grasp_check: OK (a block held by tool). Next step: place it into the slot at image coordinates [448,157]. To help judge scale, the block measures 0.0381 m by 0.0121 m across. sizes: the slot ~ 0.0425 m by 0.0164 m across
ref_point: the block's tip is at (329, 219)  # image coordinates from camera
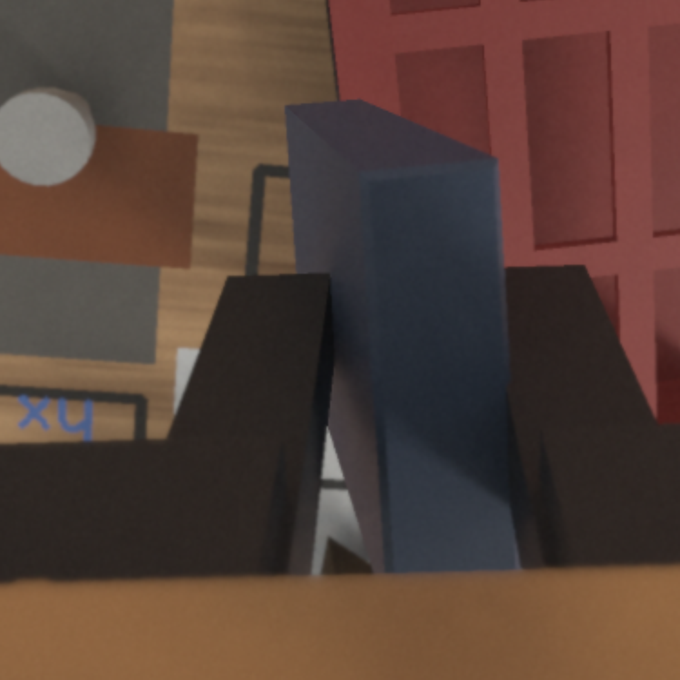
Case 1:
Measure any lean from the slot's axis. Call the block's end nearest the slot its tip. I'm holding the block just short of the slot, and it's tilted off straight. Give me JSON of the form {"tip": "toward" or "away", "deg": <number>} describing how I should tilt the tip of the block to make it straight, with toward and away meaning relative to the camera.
{"tip": "toward", "deg": 10.2}

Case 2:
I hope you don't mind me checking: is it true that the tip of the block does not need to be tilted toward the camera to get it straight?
No

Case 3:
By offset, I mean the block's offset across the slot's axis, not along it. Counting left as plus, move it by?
-22 mm

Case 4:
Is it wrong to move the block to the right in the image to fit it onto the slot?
No

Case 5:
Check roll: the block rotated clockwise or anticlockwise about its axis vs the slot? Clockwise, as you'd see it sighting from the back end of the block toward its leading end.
Clockwise
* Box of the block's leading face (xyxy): [288, 103, 369, 335]
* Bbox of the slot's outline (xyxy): [394, 44, 498, 264]
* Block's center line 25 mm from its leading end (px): (356, 259)
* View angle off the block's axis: 14.7 deg
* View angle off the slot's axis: 21.0 deg
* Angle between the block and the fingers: 17.1 deg
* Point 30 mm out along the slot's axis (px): (470, 223)
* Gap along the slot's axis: 25 mm
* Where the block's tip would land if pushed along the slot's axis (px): (332, 165)
